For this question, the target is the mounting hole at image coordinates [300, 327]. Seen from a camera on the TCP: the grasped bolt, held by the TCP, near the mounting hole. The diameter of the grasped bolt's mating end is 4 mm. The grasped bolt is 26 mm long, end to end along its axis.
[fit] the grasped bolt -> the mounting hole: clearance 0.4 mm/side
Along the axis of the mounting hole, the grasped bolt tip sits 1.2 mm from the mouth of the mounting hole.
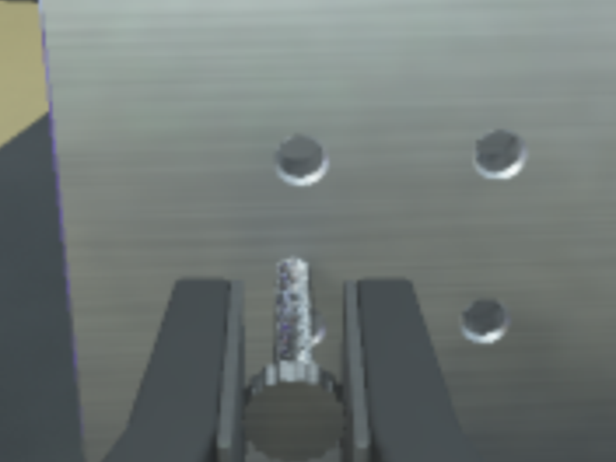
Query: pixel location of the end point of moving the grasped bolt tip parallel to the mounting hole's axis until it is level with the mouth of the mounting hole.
(293, 267)

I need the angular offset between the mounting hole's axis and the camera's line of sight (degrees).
34°

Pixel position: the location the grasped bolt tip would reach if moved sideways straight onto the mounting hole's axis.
(301, 332)

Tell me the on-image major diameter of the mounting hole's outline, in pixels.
43 px

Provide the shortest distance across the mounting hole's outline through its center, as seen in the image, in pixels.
35 px

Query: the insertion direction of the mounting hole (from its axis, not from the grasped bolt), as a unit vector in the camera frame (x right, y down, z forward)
[-0.06, -0.46, 0.89]

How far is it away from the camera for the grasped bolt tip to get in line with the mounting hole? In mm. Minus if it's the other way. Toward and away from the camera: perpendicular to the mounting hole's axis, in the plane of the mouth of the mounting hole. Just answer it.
8

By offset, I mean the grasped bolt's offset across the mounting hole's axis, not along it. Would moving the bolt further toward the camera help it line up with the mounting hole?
No

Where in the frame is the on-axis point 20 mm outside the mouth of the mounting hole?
(314, 441)

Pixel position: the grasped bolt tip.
(293, 272)

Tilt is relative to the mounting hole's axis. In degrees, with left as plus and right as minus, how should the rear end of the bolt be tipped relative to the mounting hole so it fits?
-3°

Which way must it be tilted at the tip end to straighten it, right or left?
left

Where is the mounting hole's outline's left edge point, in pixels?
(279, 329)

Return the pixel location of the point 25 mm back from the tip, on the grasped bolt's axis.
(293, 415)

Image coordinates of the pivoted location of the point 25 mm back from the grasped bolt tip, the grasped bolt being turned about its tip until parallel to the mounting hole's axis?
(310, 416)
